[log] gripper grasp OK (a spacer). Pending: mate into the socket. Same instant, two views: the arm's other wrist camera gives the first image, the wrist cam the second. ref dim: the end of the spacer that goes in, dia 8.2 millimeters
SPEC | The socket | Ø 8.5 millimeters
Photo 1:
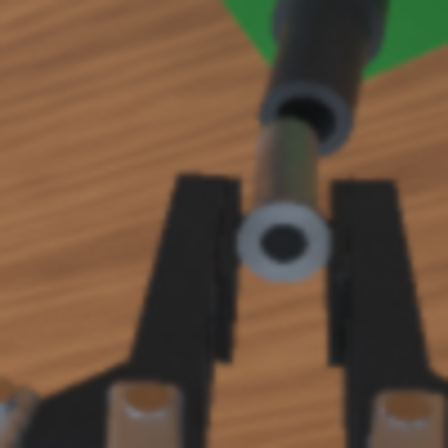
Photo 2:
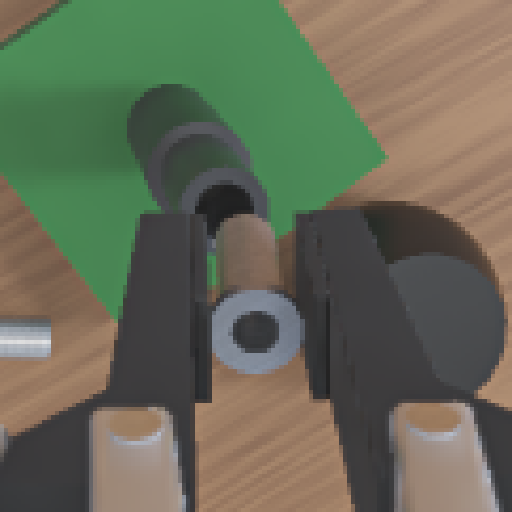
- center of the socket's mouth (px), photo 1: [305, 120]
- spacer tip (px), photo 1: [287, 146]
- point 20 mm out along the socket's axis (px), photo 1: [282, 215]
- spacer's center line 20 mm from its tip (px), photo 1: [284, 227]
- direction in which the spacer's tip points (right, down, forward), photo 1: [0.12, -0.45, 0.88]
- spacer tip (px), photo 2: [244, 241]
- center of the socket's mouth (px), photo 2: [224, 211]
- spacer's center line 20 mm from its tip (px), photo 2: [253, 316]
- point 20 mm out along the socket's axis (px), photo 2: [251, 254]
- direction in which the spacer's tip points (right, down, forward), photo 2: [0.00, -0.29, 0.96]
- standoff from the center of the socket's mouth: 8.5 mm
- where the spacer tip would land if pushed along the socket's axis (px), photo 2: [233, 224]
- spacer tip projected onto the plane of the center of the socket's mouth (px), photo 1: [296, 108]
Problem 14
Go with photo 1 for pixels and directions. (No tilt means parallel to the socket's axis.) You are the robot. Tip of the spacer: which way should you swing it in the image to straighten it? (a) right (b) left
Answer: a
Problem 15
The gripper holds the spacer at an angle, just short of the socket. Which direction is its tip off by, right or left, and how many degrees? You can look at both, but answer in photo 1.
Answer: Left, 6 degrees
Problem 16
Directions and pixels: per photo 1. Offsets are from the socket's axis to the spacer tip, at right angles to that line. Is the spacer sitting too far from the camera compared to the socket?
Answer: No
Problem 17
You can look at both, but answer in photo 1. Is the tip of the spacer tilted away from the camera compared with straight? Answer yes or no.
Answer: yes
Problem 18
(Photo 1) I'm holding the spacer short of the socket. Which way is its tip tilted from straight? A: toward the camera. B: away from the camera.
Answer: B
